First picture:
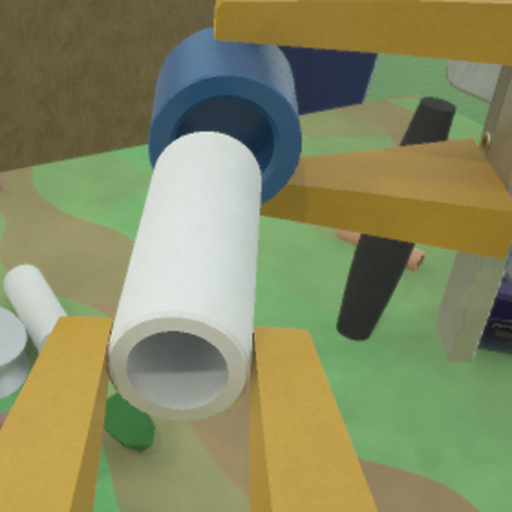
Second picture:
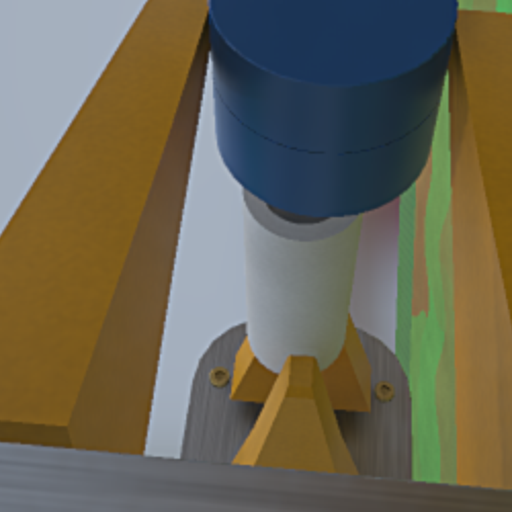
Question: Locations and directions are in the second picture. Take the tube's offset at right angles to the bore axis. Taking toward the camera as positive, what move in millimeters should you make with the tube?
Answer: 3 mm
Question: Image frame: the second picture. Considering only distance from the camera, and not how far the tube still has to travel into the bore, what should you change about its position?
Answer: Move it closer to the camera
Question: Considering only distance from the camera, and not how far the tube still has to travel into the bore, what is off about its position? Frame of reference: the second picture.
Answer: It is too far from the camera
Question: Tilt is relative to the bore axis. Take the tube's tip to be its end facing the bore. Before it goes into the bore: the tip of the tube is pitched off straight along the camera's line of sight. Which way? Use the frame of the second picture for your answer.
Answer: Toward the lens
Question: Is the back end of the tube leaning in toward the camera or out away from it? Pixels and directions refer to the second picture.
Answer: away
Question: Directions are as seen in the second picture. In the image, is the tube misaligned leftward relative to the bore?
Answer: Yes
